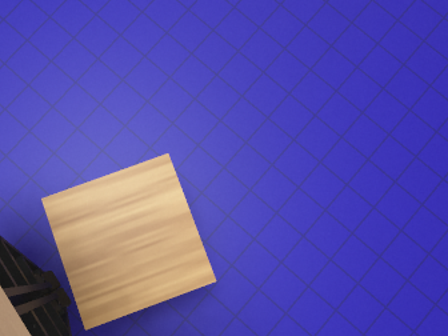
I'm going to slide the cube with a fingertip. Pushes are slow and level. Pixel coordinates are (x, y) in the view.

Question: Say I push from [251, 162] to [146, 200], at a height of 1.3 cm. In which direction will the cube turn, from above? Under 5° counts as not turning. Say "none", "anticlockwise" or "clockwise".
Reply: anticlockwise

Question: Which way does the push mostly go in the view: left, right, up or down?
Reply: left
